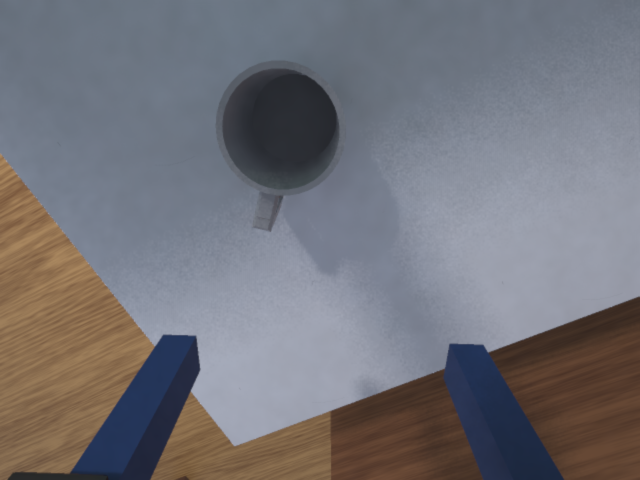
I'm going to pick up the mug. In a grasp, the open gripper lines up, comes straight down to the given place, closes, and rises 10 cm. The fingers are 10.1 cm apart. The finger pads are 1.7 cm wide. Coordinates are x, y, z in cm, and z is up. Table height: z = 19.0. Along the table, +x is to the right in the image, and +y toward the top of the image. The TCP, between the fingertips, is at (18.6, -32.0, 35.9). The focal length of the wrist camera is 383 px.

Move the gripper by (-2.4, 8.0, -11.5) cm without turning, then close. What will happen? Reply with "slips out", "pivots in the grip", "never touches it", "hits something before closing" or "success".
success

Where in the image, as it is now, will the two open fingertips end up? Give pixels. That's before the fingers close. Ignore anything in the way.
(204, 125) and (369, 129)

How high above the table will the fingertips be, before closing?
5.4 cm
